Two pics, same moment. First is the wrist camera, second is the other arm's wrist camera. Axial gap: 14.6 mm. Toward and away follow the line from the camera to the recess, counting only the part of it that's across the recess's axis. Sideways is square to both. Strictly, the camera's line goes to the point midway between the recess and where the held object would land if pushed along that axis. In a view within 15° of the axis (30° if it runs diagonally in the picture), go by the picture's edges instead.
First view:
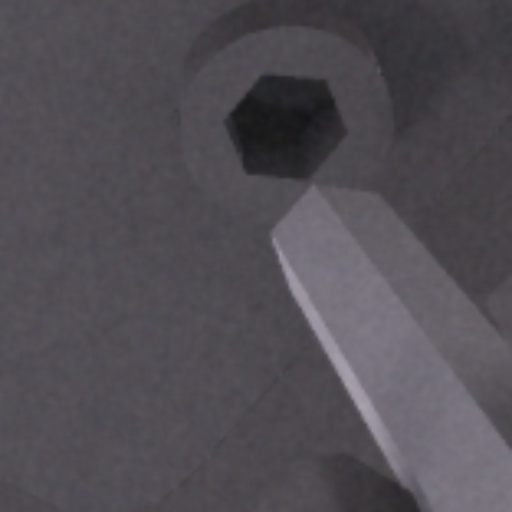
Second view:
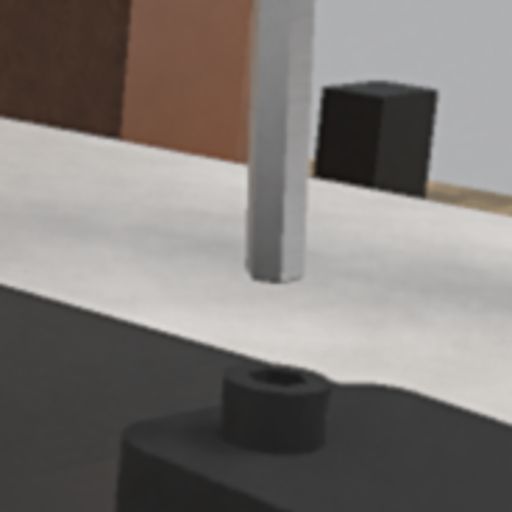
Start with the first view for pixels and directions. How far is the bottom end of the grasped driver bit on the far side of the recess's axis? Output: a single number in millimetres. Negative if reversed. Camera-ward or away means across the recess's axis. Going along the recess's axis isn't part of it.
5

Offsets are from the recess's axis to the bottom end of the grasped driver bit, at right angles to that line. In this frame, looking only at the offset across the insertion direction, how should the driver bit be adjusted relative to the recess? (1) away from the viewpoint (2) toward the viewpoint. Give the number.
2

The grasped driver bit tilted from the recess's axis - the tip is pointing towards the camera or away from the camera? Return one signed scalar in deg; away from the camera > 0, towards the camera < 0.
6

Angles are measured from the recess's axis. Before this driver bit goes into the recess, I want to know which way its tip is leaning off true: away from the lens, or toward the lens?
Away from the lens

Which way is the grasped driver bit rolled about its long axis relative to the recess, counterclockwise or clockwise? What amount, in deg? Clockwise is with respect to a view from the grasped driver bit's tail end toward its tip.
3° clockwise

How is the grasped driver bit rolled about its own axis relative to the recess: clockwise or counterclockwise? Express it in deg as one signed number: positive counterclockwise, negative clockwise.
-3

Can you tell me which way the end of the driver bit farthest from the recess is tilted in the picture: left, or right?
Right

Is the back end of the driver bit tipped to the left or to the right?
right
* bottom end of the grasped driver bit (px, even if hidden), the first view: (332, 240)
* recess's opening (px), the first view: (285, 127)
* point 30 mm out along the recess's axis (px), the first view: (317, 256)
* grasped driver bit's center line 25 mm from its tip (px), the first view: (393, 326)
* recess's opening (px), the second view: (277, 377)
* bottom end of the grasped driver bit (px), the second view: (274, 275)
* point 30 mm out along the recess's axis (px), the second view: (298, 182)
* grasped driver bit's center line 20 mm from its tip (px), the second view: (278, 147)
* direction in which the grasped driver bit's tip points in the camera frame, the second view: [-0.03, 0.93, 0.35]
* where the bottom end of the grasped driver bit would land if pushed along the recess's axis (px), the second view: (264, 368)
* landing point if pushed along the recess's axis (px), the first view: (316, 179)

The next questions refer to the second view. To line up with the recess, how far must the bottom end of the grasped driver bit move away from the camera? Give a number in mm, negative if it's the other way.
-5

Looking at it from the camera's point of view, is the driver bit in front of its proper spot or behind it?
behind

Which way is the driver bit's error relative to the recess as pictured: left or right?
Left

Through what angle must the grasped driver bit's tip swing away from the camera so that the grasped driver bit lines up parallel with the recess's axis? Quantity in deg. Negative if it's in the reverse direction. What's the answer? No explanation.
-6
